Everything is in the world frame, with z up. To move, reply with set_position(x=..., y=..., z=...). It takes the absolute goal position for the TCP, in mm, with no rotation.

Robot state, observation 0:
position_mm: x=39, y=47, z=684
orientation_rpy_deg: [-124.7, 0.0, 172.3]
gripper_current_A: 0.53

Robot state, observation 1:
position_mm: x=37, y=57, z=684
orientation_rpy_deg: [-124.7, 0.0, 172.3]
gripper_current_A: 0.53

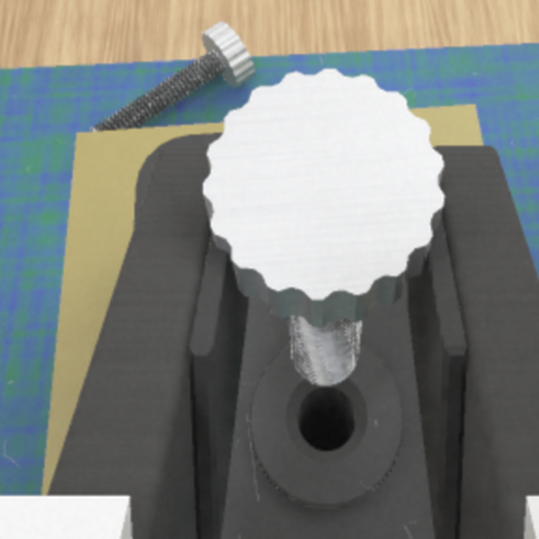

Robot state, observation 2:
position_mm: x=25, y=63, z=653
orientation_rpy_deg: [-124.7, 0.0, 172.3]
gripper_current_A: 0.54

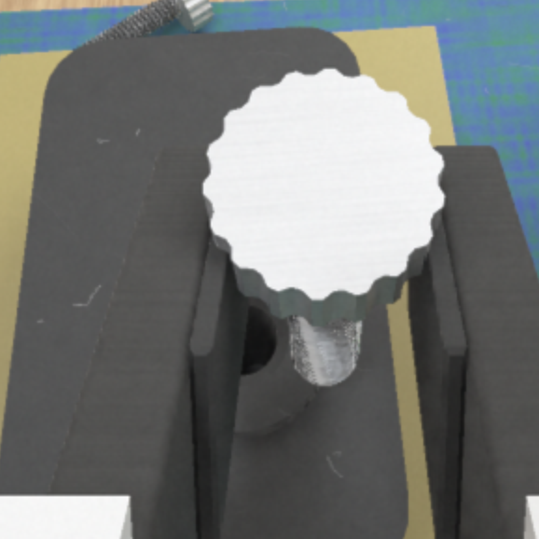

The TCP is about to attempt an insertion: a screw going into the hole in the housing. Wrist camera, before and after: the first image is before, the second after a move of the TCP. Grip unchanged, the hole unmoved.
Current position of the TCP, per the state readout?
x=25, y=63, z=653
